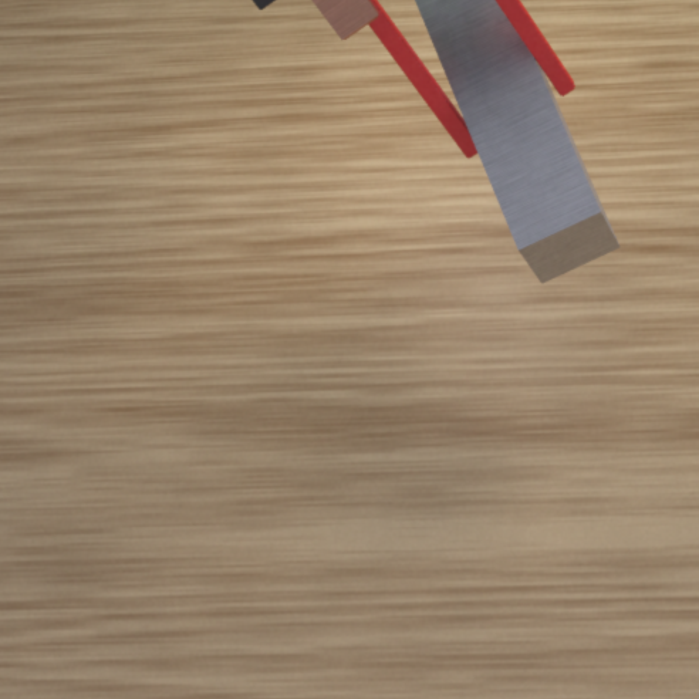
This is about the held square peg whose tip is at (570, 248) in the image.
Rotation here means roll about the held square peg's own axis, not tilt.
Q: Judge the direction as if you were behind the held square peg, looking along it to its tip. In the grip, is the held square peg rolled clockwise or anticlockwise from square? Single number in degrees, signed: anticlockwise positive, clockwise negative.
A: 7
